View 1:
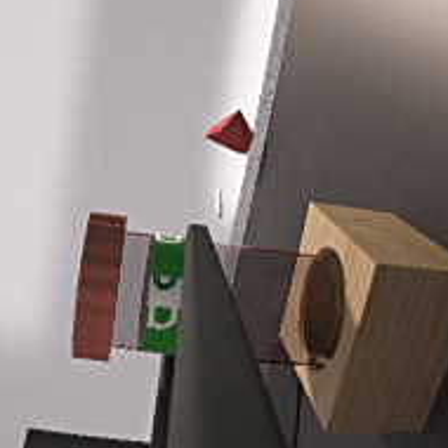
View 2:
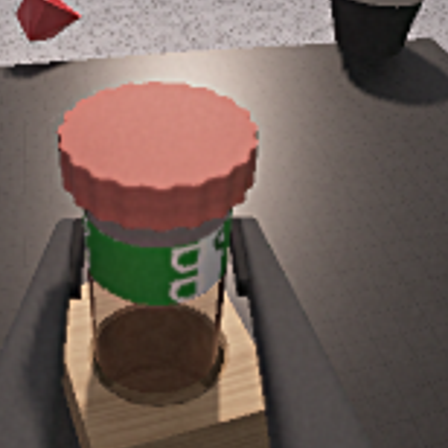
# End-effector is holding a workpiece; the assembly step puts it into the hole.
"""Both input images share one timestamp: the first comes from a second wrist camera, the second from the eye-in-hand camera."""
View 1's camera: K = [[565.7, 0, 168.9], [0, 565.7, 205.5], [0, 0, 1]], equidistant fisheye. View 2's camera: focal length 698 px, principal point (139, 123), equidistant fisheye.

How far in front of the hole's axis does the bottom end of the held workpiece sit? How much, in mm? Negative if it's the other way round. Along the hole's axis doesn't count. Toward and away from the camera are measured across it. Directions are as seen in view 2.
0
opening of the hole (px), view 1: (320, 309)
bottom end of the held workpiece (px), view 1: (314, 310)
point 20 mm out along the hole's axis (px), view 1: (245, 302)
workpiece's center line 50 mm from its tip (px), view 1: (119, 289)
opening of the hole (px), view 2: (158, 350)
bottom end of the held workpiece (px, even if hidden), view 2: (156, 346)
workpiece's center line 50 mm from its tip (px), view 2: (157, 171)
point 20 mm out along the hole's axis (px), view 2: (159, 290)
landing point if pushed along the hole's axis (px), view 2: (156, 350)
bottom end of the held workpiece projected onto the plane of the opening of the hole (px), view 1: (319, 311)
